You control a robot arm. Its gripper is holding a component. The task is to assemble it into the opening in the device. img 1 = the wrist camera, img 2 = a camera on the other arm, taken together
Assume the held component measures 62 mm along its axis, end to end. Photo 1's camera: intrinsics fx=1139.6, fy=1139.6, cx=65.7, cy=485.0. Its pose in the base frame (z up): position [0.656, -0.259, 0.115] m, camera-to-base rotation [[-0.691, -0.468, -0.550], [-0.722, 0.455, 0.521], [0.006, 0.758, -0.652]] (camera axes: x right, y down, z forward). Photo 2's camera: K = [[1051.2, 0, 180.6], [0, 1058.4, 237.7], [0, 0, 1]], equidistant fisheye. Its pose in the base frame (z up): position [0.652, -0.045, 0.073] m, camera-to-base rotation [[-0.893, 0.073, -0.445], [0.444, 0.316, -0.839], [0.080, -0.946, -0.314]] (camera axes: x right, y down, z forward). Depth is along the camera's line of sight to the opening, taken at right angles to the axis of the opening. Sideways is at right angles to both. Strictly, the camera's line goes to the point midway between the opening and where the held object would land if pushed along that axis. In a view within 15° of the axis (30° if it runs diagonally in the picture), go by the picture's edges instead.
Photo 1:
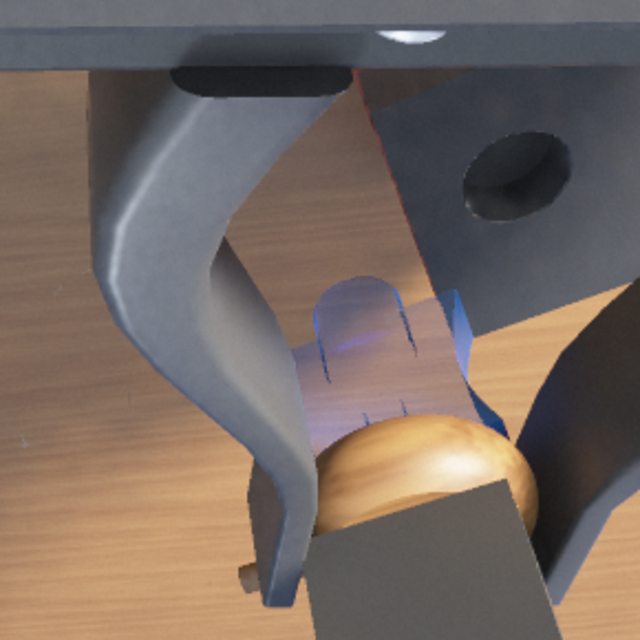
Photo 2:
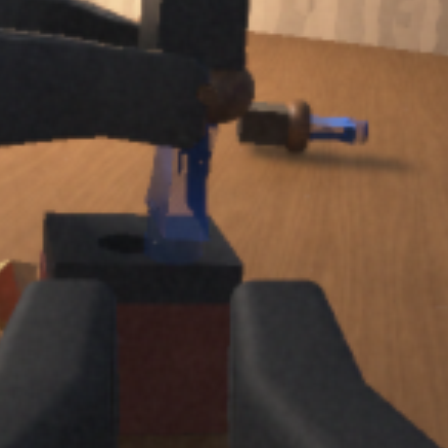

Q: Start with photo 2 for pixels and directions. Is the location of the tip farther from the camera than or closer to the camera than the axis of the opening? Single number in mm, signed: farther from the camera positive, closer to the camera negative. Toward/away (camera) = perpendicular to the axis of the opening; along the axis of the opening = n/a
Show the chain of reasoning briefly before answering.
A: Photo 2: tip at (172, 255), opening at (126, 243)
Photo 1: tip at (356, 309), opening at (516, 178)
Let g be the gap along the axis, d the offset away from photo 2's camera, and s the offset to the right in photo 2
s ≈ 9.8 mm
In photo 2 it looks -1.8 mm out along the axis: 0.95 g + 0.32 d - 0.01 s = -1.8
In photo 1 it looks -23.1 mm across the axis (right is positive): 0.96 d - 0.29 s = -23.1
Solving: g = 5.3 mm, d = -21.1 mm
Final answer: -21.1
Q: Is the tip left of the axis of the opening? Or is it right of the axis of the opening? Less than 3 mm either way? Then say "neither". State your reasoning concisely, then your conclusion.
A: Tip at (172, 255), opening at (126, 243)
Gap along the axis ≈ 5.4 mm
Pushed straight in, it lands at (170, 280)
Its miss has a component of 46.4 px right
Scale that way ≈ 4.76 px/mm
Offset = 46.4 / 4.76 = 9.7 mm
Final answer: right
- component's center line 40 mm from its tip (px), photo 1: (421, 559)
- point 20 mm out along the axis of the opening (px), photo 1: (564, 285)
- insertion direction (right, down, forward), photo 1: [-0.01, -0.76, 0.65]
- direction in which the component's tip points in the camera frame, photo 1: [-0.01, -0.76, 0.65]
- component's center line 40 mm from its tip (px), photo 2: (189, 54)
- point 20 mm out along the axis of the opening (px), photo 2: (132, 154)
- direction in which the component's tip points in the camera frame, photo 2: [-0.08, 0.95, 0.31]
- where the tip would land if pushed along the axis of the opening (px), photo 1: (349, 282)
